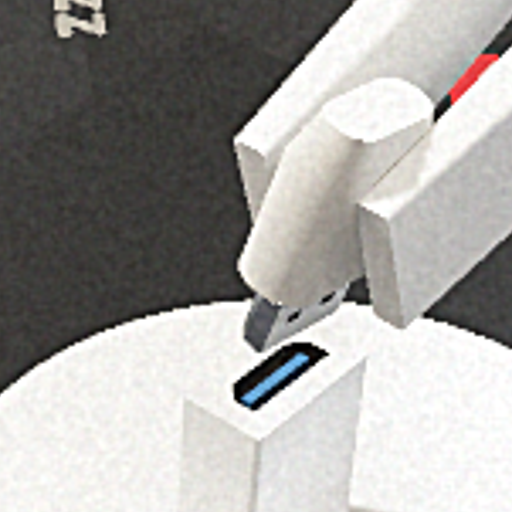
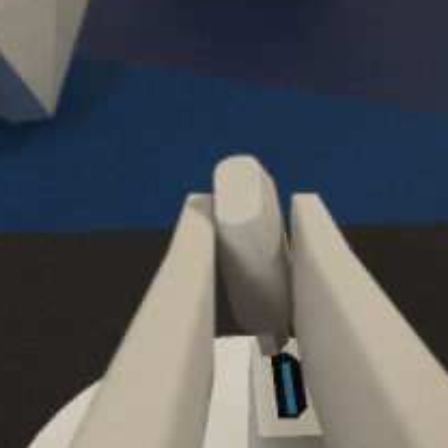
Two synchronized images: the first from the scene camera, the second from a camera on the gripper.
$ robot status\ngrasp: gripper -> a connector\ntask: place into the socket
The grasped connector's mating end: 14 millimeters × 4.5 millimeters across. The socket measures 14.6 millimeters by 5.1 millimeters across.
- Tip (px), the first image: x=284, y=322
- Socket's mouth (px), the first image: x=276, y=372
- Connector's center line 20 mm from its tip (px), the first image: x=343, y=188
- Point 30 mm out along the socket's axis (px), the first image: x=295, y=166
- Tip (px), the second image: x=273, y=320
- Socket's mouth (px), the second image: x=289, y=384
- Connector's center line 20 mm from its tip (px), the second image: x=251, y=239
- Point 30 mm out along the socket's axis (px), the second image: x=296, y=243
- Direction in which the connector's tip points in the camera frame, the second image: [0.20, 0.79, 0.57]
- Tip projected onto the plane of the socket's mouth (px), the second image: x=271, y=370
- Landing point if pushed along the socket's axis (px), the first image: x=277, y=396

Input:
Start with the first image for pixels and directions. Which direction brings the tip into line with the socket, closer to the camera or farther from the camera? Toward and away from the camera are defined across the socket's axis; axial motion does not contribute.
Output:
Farther

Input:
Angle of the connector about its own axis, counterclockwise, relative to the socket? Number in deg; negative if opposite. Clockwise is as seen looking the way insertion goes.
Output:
-2

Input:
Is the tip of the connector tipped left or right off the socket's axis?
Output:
Left
